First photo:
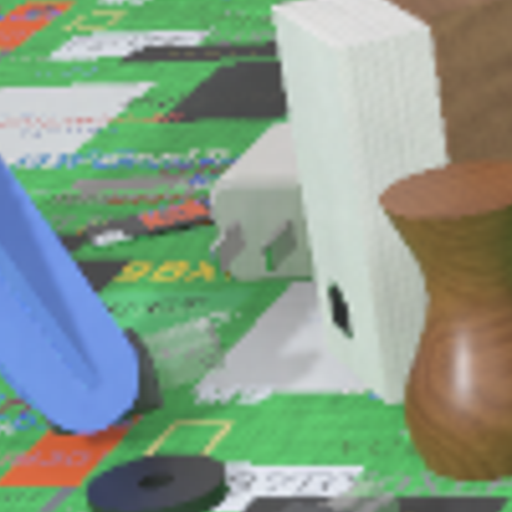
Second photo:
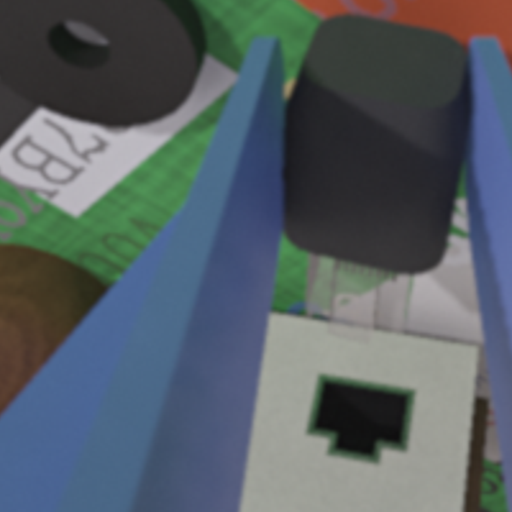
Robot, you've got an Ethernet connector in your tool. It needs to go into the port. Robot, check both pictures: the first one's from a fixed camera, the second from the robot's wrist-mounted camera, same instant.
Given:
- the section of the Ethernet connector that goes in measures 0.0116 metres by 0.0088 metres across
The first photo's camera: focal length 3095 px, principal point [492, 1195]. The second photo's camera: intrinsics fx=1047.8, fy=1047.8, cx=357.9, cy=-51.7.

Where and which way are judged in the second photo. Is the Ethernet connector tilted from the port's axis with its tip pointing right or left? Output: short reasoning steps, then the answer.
Tip at [359, 300]
30 mm back along its center line: [378, 121]
If it were straight, that would be at [358, 136]
The difference has a component of 19.9 px right
At about 9.83 px/mm, that's 19.9 / 9.83 = 2.0 mm
Its tail end leans asin(2.0 / 30) = 4° that way, so its tip points left
=> Left

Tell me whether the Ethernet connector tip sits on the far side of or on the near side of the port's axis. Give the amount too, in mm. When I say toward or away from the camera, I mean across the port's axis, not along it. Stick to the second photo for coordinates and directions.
Near side, 0.1 mm

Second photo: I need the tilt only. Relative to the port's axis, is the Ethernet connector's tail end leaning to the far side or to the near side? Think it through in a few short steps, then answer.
Tip at [359, 300]
30 mm back along its center line: [378, 121]
If it were straight, that would be at [358, 136]
The difference has a component of 15.6 px to the far side
At about 7.61 px/mm, that's 15.6 / 7.61 = 2.0 mm
Its tail end leans asin(2.0 / 30) = 4° that way, so its tip points to the near side
=> Far side

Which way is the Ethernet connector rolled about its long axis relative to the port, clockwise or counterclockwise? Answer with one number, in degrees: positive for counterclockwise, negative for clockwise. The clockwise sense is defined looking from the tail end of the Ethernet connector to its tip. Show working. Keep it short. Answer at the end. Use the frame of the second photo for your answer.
Across its tip, its midline runs from [312, 289] to [407, 311]
Matched to the port, that would run from [311, 291] to [407, 309]
So it's rolled about 3° clockwise
=> -3
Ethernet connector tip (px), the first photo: [216, 345]
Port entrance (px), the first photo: [340, 313]
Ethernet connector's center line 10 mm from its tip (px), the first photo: [171, 359]
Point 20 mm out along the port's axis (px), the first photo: [251, 336]
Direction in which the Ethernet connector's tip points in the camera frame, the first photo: [0.93, -0.34, 0.14]
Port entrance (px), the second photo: [361, 411]
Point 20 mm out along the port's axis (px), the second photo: [361, 333]
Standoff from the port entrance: 27.6 mm
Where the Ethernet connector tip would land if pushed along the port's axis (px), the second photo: [359, 412]
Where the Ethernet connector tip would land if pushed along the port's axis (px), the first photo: [340, 313]
